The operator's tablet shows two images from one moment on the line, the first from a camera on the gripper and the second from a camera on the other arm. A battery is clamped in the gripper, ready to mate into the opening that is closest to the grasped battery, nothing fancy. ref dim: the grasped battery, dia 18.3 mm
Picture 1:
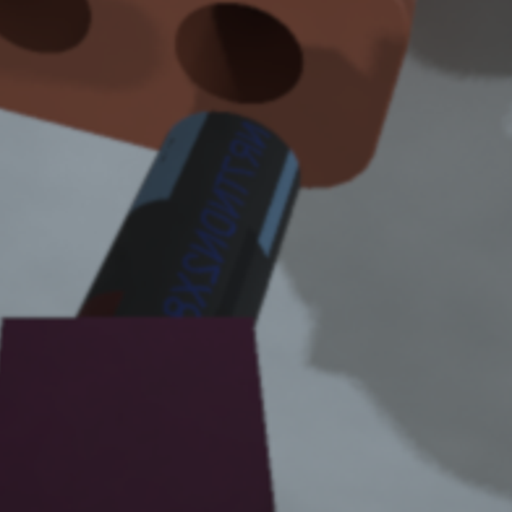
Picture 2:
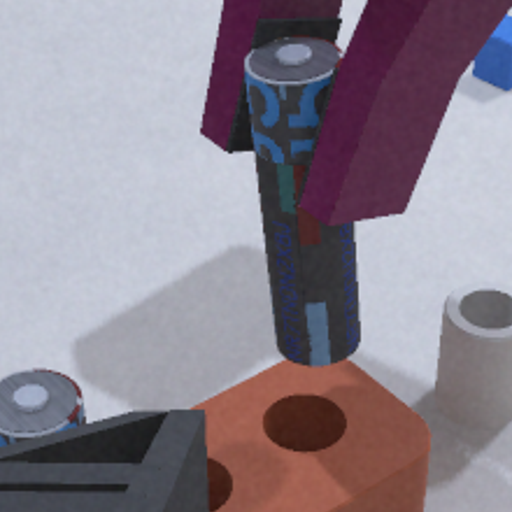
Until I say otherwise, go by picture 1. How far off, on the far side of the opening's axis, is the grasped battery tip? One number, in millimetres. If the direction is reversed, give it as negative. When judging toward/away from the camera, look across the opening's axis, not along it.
-0.8

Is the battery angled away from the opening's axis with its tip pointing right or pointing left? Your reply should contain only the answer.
right

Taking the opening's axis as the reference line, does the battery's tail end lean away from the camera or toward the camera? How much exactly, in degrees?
toward, 4°

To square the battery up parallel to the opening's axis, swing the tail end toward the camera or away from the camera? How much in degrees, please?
away, 4°
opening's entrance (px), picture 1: [237, 55]
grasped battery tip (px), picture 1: [230, 166]
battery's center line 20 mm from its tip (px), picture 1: [184, 278]
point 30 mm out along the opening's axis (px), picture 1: [183, 207]
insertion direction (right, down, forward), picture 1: [0.30, -0.61, 0.73]
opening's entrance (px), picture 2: [304, 422]
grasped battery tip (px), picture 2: [318, 340]
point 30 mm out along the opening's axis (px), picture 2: [305, 318]
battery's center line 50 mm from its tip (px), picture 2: [300, 132]
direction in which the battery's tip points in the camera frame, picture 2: [0.06, 0.71, 0.70]
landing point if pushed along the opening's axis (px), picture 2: [317, 414]
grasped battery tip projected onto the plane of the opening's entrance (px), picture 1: [265, 59]
